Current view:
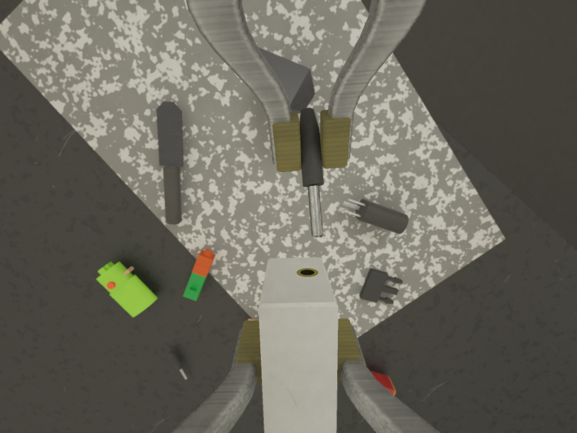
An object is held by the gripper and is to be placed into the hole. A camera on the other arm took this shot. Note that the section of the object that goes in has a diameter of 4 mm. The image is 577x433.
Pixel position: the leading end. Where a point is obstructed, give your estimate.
(317, 237)

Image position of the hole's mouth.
(307, 272)

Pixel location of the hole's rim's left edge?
(300, 272)

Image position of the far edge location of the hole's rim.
(307, 269)

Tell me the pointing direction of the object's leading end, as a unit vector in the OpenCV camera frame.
[0.07, 0.99, -0.08]

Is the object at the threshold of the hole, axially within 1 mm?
No

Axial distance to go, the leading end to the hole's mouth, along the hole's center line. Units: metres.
0.0106 m

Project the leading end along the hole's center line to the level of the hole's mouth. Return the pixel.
(317, 266)

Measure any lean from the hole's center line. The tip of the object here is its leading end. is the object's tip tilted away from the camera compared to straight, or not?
no

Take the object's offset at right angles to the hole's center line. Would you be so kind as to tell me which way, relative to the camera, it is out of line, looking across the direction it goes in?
Away from the camera

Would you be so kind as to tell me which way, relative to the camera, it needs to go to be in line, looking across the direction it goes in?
Toward the camera

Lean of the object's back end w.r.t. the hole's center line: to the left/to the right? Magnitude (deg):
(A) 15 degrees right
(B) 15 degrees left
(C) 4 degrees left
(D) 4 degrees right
C

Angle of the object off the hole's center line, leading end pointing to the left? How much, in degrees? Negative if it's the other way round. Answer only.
-4
